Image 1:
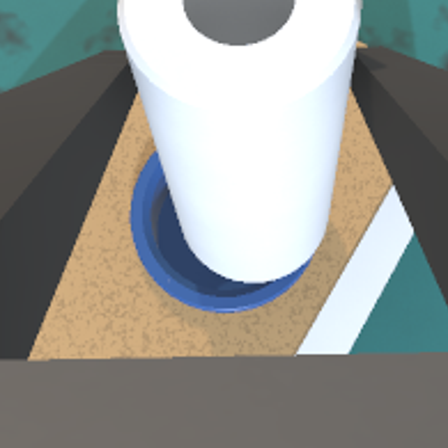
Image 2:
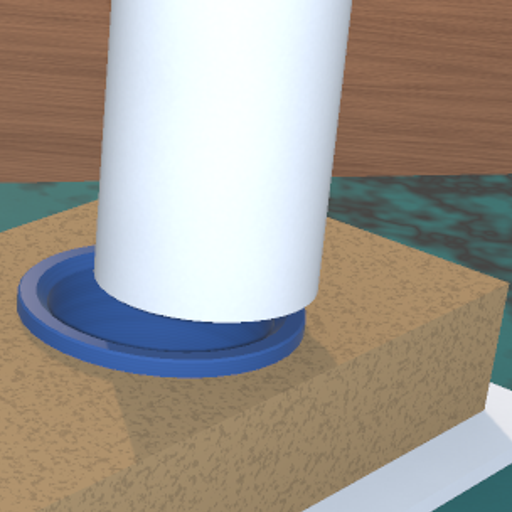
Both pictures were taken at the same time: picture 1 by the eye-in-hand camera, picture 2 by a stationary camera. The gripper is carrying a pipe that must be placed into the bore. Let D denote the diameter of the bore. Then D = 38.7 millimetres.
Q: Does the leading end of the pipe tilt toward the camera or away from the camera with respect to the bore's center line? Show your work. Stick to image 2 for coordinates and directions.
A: If it were straight, the pipe would be seen about 67° from end-on
It's seen about 69° from end-on
Its back end leans 69 - 67 = 2° away from the camera, so its leading end points toward the camera
So: toward

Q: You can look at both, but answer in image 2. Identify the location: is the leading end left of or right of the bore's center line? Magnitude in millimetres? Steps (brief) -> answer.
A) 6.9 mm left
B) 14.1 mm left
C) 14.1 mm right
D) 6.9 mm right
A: Leading end at (205, 278), bore at (161, 297)
Gap along the axis ≈ 4.6 mm
Pushed straight in, it lands at (202, 303)
Its miss has a component of 41.2 px right
Scale that way ≈ 5.95 px/mm
Offset = 41.2 / 5.95 = 6.9 mm
So: D
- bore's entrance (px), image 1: (226, 208)
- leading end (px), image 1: (253, 204)
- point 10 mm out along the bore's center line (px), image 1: (225, 197)
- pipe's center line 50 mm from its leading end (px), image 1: (248, 128)
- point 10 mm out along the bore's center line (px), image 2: (167, 242)
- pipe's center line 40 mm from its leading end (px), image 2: (227, 43)
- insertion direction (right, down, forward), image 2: [-0.06, 0.89, 0.45]
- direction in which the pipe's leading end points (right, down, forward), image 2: [-0.04, 0.90, 0.43]
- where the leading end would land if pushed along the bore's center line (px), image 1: (253, 209)

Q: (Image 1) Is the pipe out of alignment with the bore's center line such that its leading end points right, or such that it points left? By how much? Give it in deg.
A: right, 1°

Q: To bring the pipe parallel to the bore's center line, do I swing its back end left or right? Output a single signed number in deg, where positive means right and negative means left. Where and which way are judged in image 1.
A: 1
